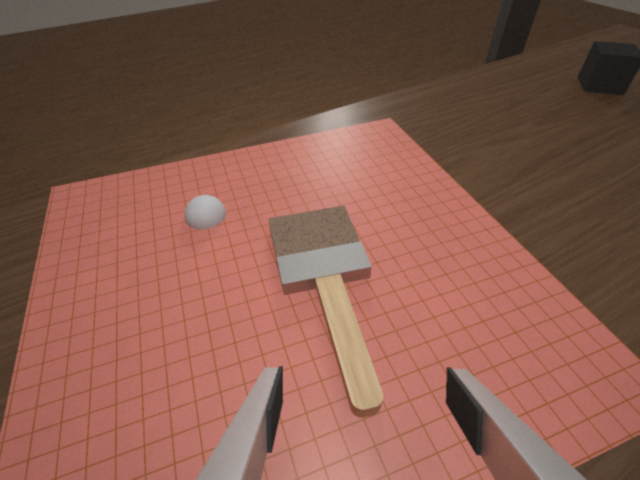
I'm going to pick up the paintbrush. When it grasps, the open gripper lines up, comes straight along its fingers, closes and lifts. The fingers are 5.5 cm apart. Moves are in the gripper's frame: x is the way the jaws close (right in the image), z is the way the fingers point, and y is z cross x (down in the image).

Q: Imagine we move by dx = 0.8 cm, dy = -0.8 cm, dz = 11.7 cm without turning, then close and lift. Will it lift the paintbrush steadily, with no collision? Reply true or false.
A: false
